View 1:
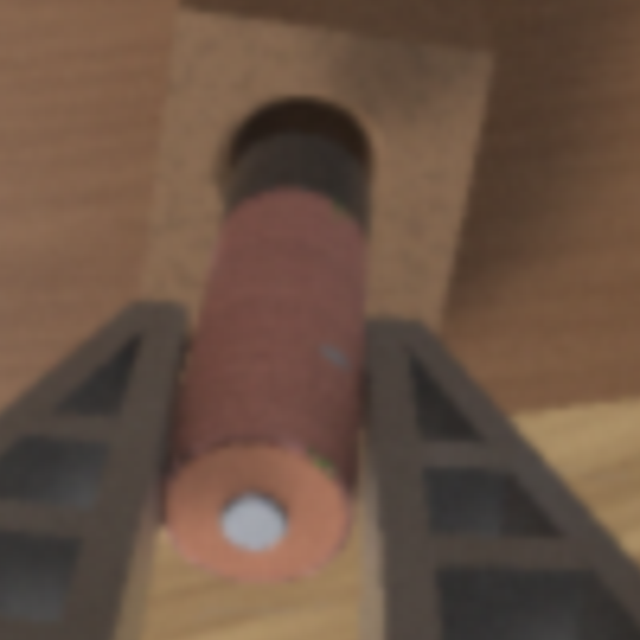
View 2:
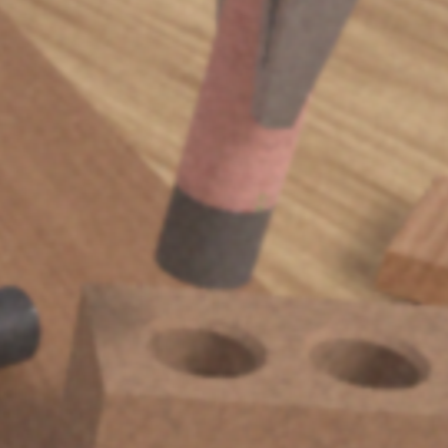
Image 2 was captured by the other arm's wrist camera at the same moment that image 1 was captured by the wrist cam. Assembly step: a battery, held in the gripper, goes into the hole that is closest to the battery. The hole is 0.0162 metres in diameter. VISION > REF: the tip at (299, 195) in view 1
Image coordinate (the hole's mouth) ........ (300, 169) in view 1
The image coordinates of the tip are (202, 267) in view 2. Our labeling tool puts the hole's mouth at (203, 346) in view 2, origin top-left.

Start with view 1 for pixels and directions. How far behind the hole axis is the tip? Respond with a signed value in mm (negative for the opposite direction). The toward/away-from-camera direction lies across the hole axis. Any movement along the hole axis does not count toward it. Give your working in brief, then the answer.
View 1: tip at (299, 195), hole at (300, 169)
View 2: tip at (202, 267), hole at (203, 346)
Let g be the gap along the axis, d the offset away from view 1's camera, and s the offset to the right in view 1
s ≈ 0.0 mm
In view 1 it looks 2.5 mm out along the axis: 0.4 g + 0.92 d = 2.5
In view 2 it looks 10.8 mm out along the axis: 0.89 g + 0.16 d + 0.43 s = 10.8
Solving: g = 12.6 mm, d = -2.8 mm
Answer: -2.8
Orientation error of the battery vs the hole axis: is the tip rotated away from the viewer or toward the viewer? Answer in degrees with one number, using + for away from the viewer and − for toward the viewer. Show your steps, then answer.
If it were straight, the battery would be seen about 25° from end-on
It's seen about 28° from end-on
Its rear end leans 28 - 25 = 3° away from the viewer, so its tip points toward the viewer
Answer: -3
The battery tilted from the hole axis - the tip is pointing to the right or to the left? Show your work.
Tip at (299, 195)
50 mm back along its center line: (255, 514)
If it were straight, that would be at (282, 485)
The difference has a component of 25.2 px to the left
At about 14.05 px/mm, that's 25.2 / 14.05 = 1.8 mm
Its rear end leans asin(1.8 / 50) = 2° that way, so its tip points to the right
Answer: right
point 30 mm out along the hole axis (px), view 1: (293, 302)
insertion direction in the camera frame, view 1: [0.09, -0.26, 0.96]
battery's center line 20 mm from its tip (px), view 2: (242, 135)
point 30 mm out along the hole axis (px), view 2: (248, 152)
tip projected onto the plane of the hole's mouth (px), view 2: (184, 345)
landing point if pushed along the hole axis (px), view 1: (302, 146)
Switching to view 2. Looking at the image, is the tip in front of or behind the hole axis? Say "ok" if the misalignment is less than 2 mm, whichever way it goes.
ok
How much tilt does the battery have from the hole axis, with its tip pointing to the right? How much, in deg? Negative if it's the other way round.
-4
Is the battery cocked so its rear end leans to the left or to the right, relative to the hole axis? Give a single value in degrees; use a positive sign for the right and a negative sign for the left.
4
